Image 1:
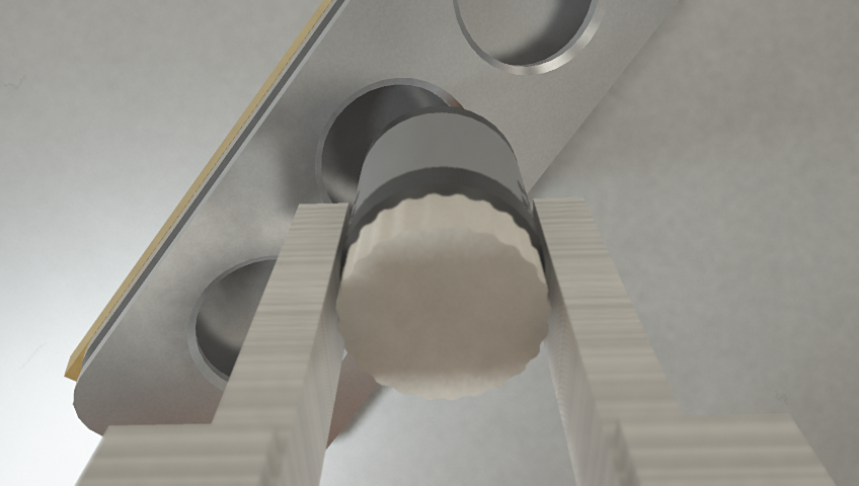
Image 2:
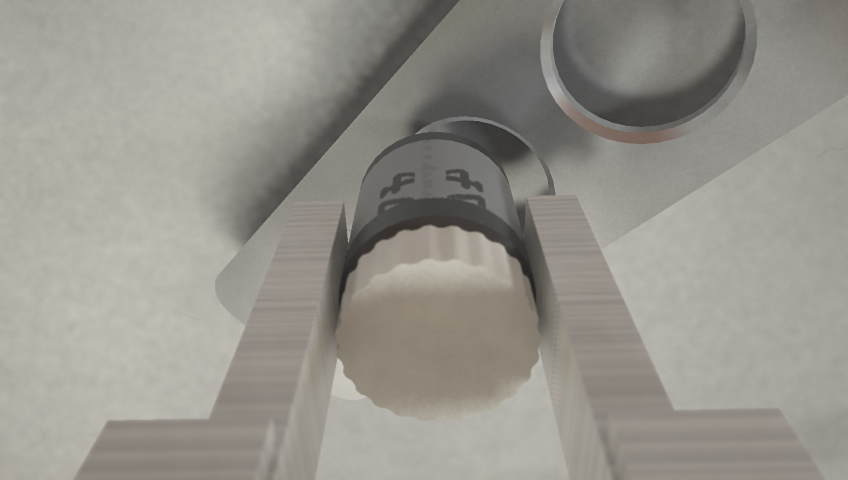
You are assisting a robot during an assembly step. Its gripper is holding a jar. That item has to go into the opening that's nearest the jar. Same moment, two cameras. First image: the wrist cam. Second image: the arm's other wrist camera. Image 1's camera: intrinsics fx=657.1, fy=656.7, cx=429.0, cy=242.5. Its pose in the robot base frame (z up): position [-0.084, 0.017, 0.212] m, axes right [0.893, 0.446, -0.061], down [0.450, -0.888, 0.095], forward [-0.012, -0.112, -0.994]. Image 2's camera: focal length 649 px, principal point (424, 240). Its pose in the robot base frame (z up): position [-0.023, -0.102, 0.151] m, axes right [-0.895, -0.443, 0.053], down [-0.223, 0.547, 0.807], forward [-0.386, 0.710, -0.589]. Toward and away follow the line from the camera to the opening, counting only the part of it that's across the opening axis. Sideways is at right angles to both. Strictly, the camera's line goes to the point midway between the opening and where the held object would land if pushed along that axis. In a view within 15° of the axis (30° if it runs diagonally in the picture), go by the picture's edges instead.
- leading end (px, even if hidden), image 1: (440, 178)
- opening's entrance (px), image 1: (399, 164)
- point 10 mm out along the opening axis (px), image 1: (410, 174)
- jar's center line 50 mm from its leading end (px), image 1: (442, 284)
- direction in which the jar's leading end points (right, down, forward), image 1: [0.00, -0.50, 0.87]
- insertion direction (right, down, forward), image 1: [-0.31, -0.37, 0.88]
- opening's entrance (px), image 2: (473, 192)
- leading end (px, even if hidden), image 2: (434, 200)
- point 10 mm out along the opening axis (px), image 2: (463, 211)
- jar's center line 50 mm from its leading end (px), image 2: (437, 310)
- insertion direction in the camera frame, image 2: [0.32, -0.57, 0.76]
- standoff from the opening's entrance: 10.1 mm
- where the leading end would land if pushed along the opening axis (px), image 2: (446, 181)
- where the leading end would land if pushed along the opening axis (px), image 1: (428, 168)

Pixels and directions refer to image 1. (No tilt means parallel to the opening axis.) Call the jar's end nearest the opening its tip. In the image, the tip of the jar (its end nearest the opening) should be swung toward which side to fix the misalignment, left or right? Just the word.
left

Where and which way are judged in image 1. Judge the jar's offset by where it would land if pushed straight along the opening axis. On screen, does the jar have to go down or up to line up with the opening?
Up

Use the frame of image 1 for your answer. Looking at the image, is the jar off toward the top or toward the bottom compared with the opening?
It's off toward the bottom of the image.

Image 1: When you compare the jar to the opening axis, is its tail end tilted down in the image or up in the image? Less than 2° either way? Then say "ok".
down

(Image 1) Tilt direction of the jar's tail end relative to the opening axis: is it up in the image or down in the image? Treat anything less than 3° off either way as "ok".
down
